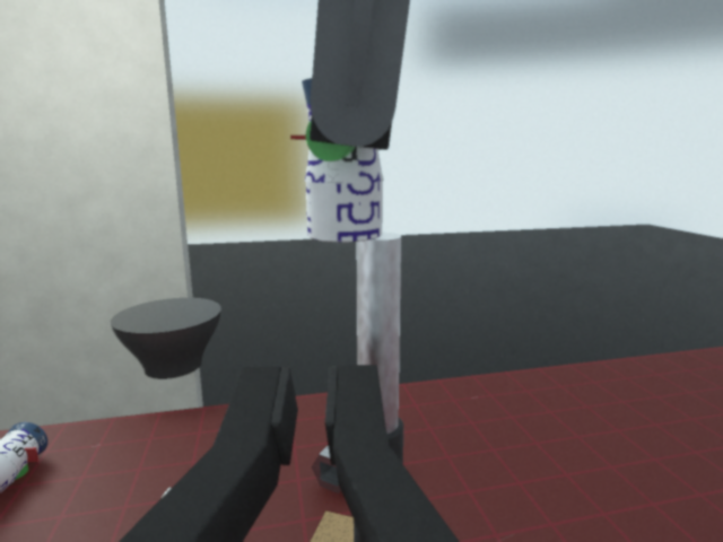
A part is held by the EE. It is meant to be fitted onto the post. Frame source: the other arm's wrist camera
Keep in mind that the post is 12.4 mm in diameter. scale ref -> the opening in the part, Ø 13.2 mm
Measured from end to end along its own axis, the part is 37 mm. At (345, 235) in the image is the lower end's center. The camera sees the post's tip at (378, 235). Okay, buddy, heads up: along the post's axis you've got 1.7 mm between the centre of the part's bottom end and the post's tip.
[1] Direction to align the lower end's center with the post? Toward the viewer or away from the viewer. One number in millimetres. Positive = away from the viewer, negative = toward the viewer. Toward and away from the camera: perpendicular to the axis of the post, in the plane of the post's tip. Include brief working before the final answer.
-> Lower end at (345, 235), post at (378, 235)
Gap along the axis ≈ 1.7 mm
Pushed straight on, it lands at (345, 241)
Its miss has a component of 5.2 px toward the viewer
Scale that way ≈ 0.69 px/mm
Offset = 5.2 / 0.69 = 7.5 mm
Final answer: 7.5
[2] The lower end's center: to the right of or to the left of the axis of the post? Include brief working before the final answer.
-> Lower end at (345, 235), post at (378, 235)
Gap along the axis ≈ 1.7 mm
Pushed straight on, it lands at (345, 241)
Its miss has a component of 33.5 px to the left
Scale that way ≈ 3.71 px/mm
Offset = 33.5 / 3.71 = 9.0 mm
Final answer: left
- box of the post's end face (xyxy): [356, 232, 401, 240]
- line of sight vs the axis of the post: 80°
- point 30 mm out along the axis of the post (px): (379, 123)
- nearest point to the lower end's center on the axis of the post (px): (378, 230)
